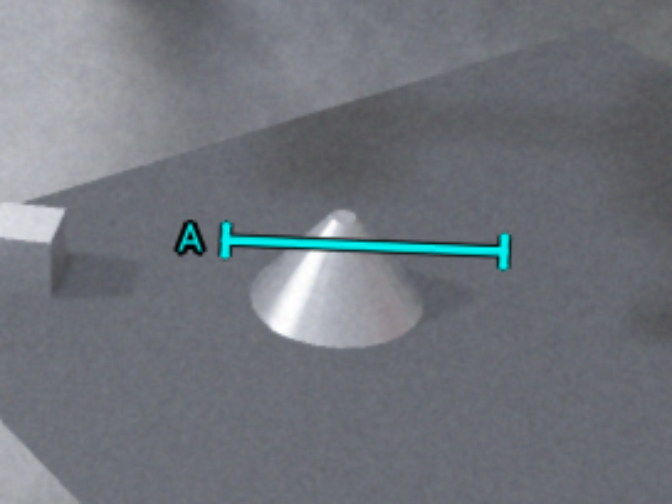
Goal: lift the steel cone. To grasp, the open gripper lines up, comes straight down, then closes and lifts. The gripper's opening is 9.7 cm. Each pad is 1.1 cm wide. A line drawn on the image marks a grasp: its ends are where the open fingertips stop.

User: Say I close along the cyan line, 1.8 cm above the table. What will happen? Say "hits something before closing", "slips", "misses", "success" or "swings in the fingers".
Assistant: slips
